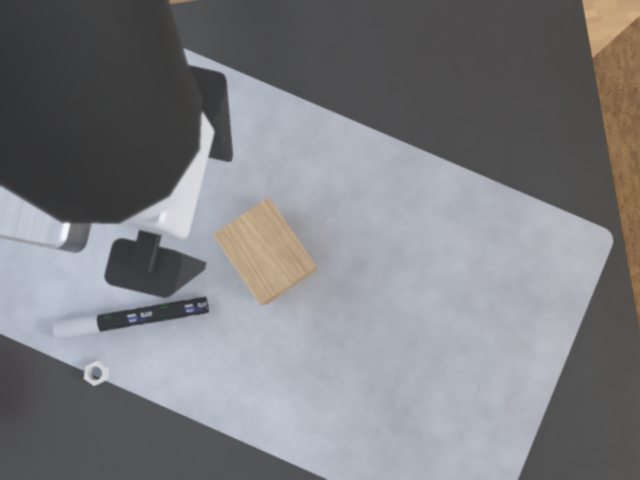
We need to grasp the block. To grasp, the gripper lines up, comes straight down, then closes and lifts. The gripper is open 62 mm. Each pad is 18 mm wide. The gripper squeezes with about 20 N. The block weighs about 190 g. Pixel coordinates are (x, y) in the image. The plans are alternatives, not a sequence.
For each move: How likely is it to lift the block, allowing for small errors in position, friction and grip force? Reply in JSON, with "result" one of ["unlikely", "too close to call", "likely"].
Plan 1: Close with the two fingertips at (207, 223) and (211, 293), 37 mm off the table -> {"result": "unlikely"}
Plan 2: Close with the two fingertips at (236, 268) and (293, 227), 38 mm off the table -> {"result": "likely"}
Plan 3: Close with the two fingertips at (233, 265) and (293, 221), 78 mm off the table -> {"result": "too close to call"}
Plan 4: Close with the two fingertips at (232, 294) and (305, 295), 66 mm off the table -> {"result": "unlikely"}
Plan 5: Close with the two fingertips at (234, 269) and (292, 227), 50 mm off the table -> {"result": "likely"}
